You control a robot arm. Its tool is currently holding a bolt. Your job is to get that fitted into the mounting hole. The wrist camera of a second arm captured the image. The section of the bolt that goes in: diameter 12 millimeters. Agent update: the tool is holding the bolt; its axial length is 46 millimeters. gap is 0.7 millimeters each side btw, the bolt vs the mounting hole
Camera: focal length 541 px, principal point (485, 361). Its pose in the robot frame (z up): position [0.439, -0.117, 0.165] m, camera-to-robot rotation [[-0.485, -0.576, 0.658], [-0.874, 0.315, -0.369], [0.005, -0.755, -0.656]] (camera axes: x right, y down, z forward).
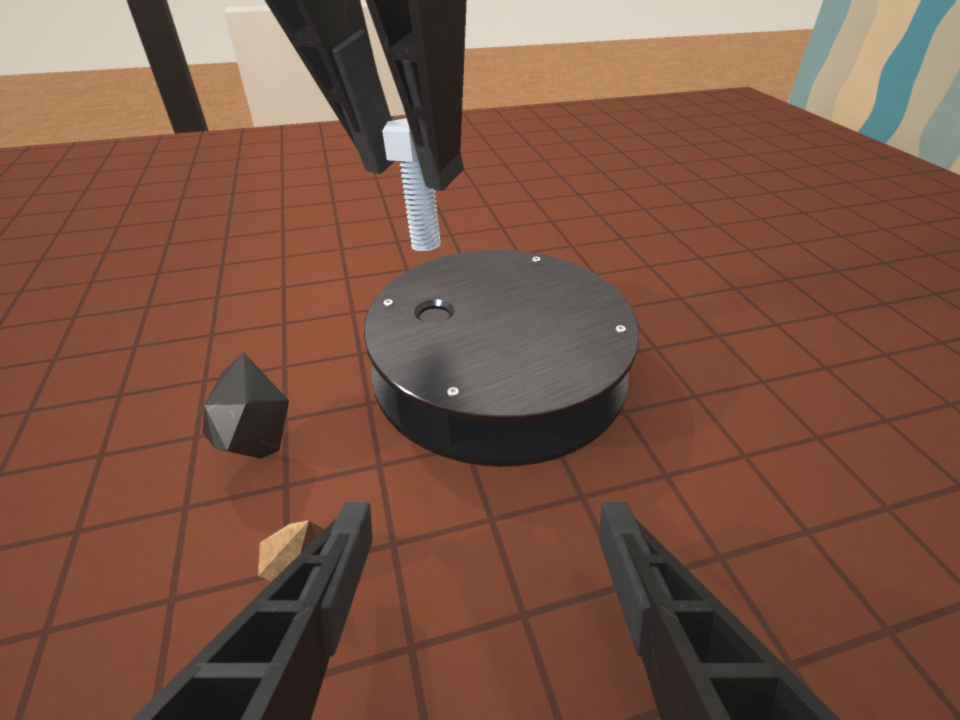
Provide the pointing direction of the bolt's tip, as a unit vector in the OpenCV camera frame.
[0.06, 0.83, 0.56]
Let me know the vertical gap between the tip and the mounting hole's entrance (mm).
31
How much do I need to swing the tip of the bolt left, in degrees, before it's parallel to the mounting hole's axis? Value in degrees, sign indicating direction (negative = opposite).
3
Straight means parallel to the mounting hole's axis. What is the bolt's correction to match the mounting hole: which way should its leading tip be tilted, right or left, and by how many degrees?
Left, 3 degrees
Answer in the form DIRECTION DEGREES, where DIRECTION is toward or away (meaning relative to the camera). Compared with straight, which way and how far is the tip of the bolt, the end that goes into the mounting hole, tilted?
toward 8
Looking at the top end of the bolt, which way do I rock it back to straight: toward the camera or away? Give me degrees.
Toward the camera, 8°
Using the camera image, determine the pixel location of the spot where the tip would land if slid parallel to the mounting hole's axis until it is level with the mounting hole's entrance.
(431, 309)
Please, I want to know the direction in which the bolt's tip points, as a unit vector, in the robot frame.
[-0.14, 0.00, -0.99]
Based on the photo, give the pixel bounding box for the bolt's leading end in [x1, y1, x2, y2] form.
[411, 240, 440, 251]
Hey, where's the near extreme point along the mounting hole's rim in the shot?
(434, 320)
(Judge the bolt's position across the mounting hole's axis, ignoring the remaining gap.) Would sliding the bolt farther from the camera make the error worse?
Yes
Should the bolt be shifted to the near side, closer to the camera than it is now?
Yes
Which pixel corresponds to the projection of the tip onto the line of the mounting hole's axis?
(429, 247)
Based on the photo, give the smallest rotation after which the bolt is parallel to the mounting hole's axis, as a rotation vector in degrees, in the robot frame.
[0, -8, 0]
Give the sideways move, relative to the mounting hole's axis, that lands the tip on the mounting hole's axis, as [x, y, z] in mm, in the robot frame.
[-1.7, -0.7, 0.0]
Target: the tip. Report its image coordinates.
(426, 246)
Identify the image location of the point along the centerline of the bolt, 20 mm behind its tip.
(419, 195)
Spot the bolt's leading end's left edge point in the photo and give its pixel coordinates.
(411, 247)
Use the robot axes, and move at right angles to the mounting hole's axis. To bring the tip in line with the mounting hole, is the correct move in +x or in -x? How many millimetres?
2 mm -x
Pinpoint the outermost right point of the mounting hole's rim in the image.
(449, 310)
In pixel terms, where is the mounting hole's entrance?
(434, 311)
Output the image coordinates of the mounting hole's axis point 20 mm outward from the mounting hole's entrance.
(431, 270)
